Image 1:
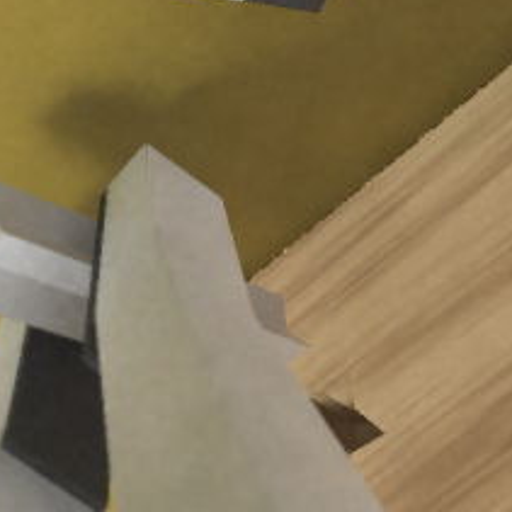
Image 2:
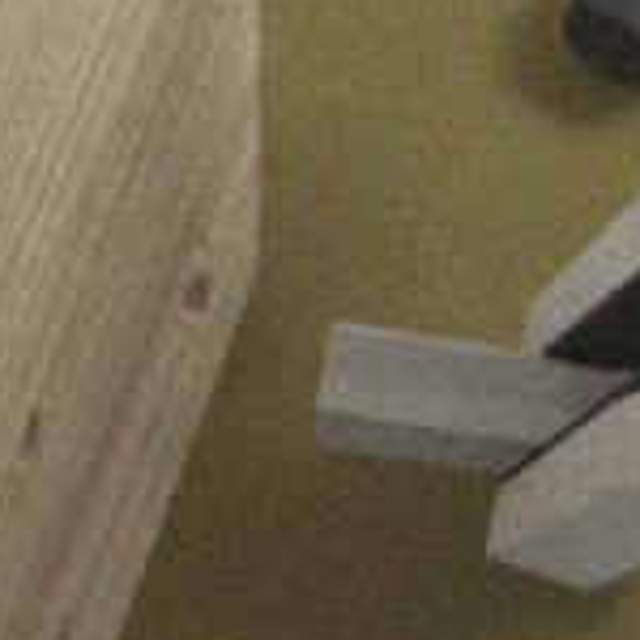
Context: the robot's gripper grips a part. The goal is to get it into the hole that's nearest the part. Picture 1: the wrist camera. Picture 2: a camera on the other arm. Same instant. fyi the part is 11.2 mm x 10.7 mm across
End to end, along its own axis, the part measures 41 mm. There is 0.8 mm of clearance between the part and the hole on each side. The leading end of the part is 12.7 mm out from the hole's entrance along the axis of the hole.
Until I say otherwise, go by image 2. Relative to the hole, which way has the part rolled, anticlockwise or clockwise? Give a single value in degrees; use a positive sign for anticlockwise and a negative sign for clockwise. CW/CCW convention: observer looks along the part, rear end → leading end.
2
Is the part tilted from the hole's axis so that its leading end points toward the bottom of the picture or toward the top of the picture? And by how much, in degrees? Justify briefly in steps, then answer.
Leading end at (324, 379)
20 mm back along its center line: (548, 414)
If it were straight, that would be at (541, 441)
The difference has a component of 28.1 px toward the top of the picture
At about 11.6 px/mm, that's 28.1 / 11.6 = 2.4 mm
Its rear end leans asin(2.4 / 20) = 7° that way, so its leading end points toward the bottom of the picture
Answer: Down, 7 degrees
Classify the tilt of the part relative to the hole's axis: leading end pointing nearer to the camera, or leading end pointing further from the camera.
Nearer
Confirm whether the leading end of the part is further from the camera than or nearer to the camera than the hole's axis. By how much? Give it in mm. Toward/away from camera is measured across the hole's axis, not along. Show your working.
Image 2: leading end at (324, 379), hole at (197, 291)
Image 1: leading end at (268, 349), hole at (327, 428)
Let g be the gap along the axis, d the offset away from image 2's camera, and s the offset downward in image 2
s ≈ 4.3 mm
In image 2 it looks 12.9 mm out along the axis: 0.98 g + 0.18 d = 12.9
In image 1 it looks 8.6 mm out along the axis: 0.56 g + 0.82 d - 0.08 s = 8.6
Solving: g = 12.8 mm, d = 2.2 mm
Answer: Further, 2.2 mm
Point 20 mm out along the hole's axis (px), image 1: (225, 374)
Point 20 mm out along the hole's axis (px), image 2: (414, 353)
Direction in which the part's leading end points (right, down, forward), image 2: [-0.98, -0.17, 0.10]
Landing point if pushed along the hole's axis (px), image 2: (188, 340)
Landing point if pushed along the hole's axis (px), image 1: (328, 383)
